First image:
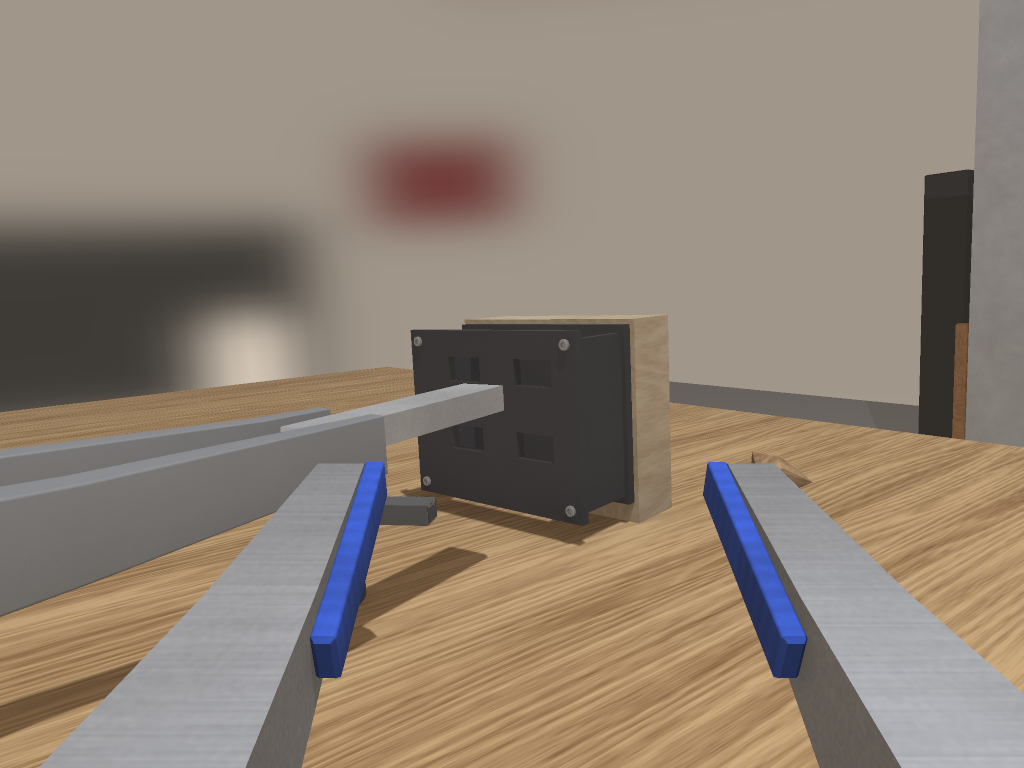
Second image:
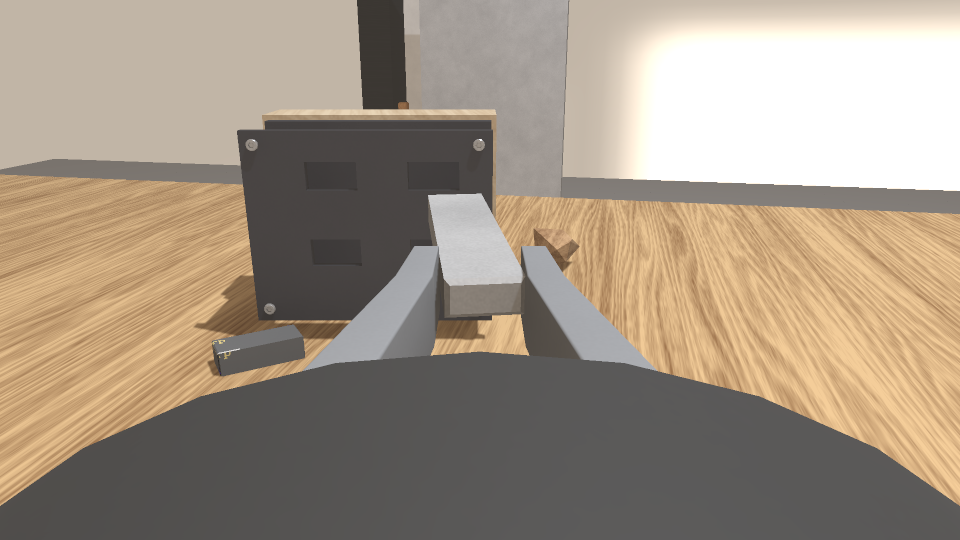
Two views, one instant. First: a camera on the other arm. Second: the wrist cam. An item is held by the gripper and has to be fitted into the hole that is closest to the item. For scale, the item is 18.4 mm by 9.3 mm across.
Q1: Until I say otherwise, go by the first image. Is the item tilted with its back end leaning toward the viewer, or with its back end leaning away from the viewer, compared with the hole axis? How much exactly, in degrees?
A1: Toward, 6°

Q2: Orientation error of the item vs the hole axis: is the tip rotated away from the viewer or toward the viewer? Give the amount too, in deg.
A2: Away, 6°

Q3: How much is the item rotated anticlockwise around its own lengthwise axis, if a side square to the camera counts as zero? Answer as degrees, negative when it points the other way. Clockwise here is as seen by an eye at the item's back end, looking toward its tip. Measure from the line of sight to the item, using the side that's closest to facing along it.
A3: -14

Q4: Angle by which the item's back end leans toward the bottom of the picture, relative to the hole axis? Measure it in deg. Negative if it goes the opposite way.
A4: 2

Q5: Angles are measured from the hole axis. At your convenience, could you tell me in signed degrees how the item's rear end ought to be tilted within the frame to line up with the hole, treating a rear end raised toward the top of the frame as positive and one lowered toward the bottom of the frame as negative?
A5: +2°

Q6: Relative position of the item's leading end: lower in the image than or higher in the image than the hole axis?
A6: Lower

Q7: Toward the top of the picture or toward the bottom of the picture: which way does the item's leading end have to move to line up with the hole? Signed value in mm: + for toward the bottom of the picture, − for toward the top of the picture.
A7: -5.3

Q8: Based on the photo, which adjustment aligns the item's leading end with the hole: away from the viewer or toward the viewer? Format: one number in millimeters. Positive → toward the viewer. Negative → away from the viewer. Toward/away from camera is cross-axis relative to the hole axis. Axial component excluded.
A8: -9.0

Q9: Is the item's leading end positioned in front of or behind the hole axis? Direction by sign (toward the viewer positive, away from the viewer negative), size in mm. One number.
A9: 9.0
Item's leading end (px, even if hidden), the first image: (485, 396)
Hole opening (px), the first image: (531, 373)
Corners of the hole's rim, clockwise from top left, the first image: (512, 359), (550, 360), (551, 388), (514, 385)
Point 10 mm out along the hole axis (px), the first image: (516, 376)
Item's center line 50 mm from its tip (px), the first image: (391, 421)
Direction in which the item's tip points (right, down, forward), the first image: [0.58, -0.15, 0.80]
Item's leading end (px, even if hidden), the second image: (454, 206)
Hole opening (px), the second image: (433, 176)
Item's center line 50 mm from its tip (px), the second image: (469, 249)
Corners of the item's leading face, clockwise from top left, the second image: (431, 197), (477, 196), (477, 215), (431, 217)
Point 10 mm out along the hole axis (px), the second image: (431, 181)
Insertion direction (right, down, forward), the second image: [0.00, -0.32, 0.95]
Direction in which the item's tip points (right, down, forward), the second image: [-0.12, -0.33, 0.94]
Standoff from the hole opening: 38.7 mm
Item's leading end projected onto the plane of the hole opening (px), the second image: (458, 184)
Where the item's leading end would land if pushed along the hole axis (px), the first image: (550, 382)

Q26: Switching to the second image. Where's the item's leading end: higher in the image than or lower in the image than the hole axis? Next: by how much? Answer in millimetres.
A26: Lower, 3.5 mm

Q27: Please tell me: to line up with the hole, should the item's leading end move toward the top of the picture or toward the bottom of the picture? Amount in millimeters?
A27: Up, 3.5 mm

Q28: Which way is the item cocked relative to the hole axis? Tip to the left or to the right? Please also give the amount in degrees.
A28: Left, 7°
